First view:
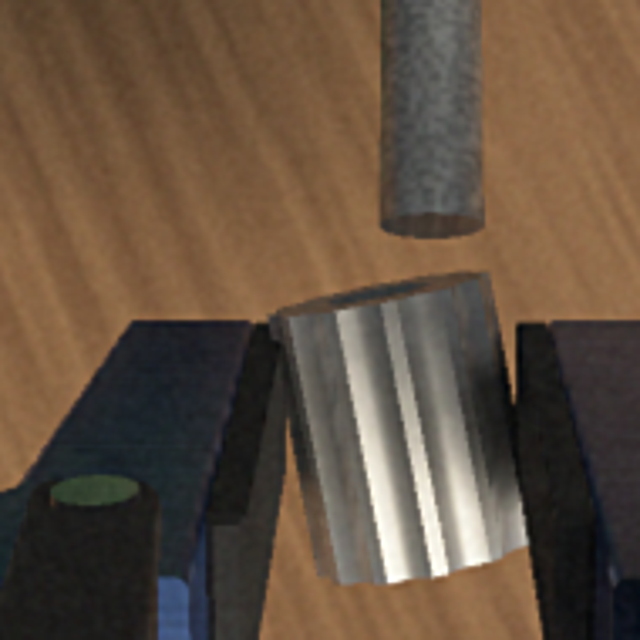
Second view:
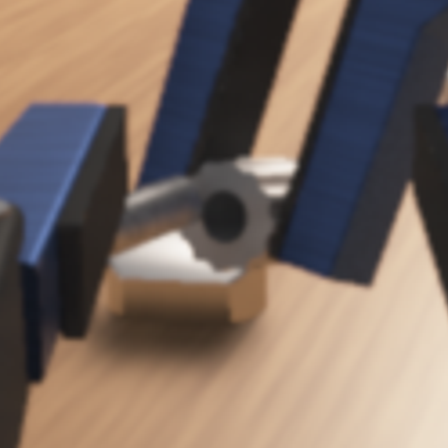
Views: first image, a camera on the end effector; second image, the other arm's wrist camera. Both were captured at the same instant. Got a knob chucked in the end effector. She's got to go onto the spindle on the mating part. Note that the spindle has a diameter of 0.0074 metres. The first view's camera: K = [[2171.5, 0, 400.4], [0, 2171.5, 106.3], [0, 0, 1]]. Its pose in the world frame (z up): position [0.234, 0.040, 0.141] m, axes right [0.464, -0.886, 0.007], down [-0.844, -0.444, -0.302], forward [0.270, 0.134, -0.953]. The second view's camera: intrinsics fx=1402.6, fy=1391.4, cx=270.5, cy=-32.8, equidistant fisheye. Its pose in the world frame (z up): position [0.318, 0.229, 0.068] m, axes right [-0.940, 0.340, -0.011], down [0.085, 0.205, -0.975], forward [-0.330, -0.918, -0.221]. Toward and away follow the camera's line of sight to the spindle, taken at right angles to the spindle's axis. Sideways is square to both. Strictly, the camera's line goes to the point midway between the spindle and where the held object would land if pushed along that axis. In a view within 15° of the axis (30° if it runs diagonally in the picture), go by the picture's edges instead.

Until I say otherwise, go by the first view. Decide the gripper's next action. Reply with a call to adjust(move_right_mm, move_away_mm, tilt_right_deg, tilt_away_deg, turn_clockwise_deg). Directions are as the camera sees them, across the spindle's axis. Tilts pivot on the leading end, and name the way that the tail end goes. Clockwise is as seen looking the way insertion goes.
adjust(3.8, -2.7, -11, -18, 0)
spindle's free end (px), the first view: (432, 226)
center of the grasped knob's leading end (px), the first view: (378, 293)
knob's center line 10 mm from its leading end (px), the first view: (405, 432)
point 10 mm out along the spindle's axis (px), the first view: (432, 367)
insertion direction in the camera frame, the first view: [0.00, -0.95, 0.30]
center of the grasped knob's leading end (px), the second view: (223, 217)
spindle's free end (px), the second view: (182, 201)
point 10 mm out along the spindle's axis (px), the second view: (232, 181)
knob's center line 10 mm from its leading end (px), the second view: (259, 213)
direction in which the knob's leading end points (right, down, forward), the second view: [-0.49, -0.11, -0.86]
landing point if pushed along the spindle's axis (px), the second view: (202, 225)
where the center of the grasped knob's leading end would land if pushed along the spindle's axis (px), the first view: (378, 235)
